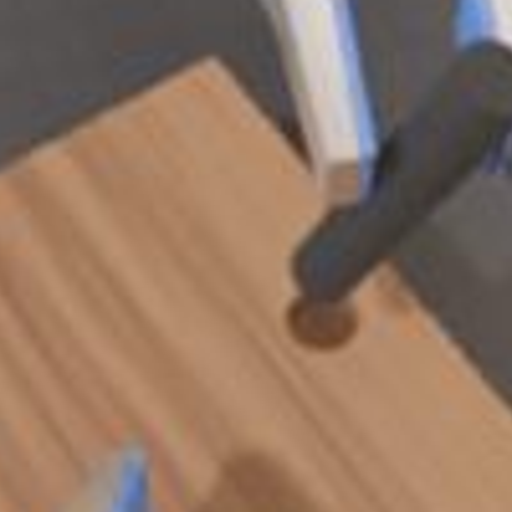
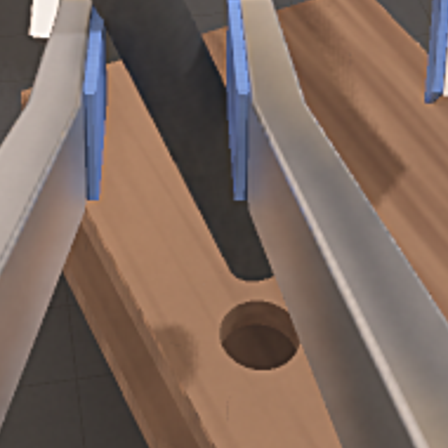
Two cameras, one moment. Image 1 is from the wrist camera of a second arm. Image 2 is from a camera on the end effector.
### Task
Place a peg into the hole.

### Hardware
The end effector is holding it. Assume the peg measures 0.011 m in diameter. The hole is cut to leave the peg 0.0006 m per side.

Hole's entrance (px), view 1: [322, 318]
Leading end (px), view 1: [323, 271]
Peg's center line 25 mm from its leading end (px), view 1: [393, 193]
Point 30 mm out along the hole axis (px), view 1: [320, 221]
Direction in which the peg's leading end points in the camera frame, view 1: [-0.40, 0.42, 0.82]
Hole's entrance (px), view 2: [259, 334]
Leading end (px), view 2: [262, 251]
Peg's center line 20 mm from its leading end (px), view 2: [211, 148]
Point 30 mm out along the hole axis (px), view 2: [266, 193]
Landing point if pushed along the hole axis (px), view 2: [259, 329]
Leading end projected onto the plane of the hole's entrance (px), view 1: [324, 323]

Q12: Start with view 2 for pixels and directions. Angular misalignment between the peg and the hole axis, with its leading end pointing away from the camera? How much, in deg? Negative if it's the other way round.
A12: -4

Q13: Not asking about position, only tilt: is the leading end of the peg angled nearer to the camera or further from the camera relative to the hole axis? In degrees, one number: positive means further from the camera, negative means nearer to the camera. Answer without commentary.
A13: -4

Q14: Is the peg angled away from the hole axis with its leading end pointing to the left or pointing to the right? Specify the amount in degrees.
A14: 23° right

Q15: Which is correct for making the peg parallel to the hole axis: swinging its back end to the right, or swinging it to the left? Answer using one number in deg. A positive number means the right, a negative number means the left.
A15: 23

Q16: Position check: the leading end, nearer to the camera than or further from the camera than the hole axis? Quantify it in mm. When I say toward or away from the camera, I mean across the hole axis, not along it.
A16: 0.9 mm further

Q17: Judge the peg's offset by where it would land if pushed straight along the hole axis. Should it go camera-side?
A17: Yes.

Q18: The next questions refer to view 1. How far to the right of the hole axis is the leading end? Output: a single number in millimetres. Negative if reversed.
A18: 0.2
